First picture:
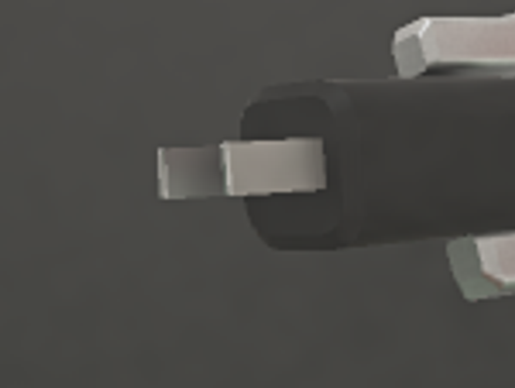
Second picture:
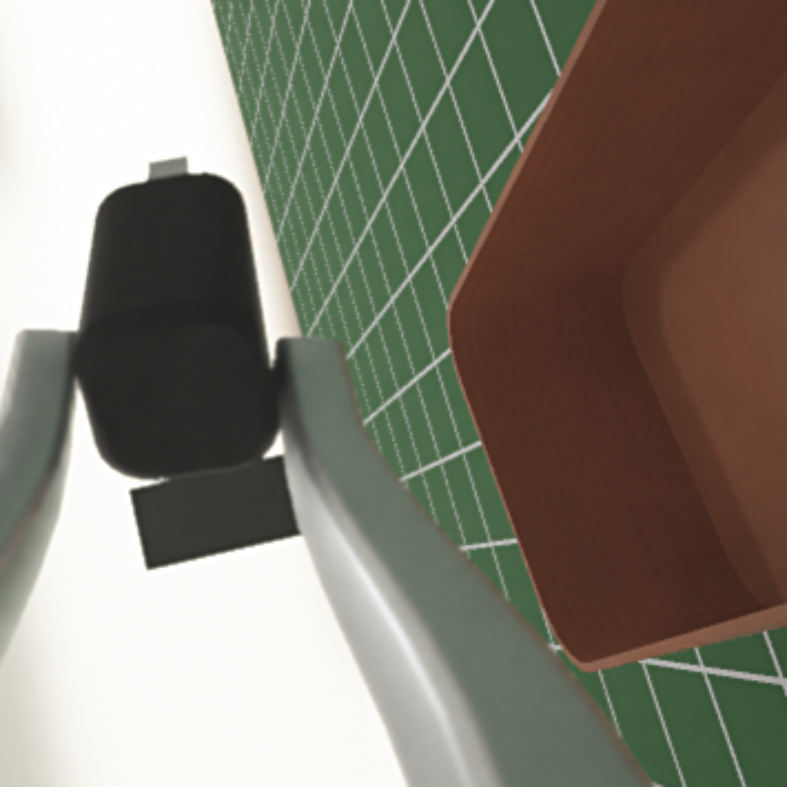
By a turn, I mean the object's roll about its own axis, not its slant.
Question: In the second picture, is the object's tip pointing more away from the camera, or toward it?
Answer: away

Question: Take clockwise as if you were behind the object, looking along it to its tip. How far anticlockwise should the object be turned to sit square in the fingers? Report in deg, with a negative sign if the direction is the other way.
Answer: -13

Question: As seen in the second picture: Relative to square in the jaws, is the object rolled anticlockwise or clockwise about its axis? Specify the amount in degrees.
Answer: anticlockwise, 13°
